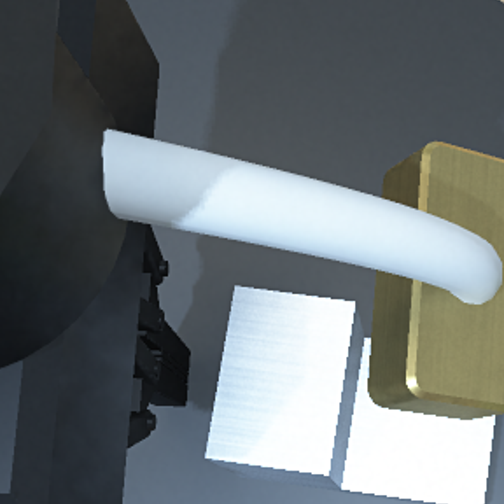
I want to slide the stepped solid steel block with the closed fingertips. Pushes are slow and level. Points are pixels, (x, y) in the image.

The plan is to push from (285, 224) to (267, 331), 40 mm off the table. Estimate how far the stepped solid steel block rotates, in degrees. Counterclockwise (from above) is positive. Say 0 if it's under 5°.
16
